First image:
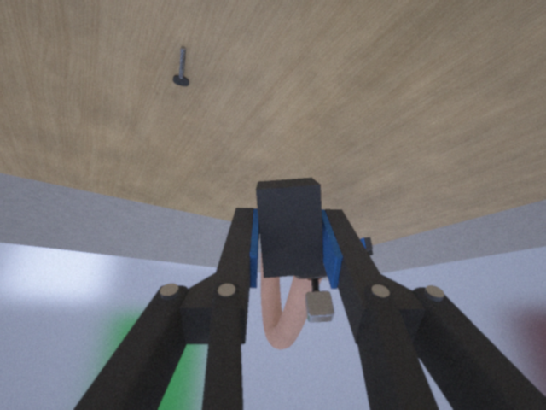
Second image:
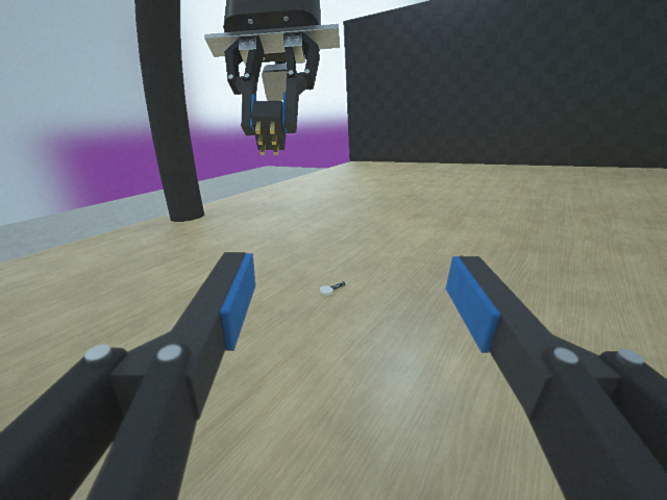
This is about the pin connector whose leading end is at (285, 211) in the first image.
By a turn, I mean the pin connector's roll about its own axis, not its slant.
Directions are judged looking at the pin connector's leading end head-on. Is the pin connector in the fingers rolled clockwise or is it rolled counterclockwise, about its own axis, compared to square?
clockwise
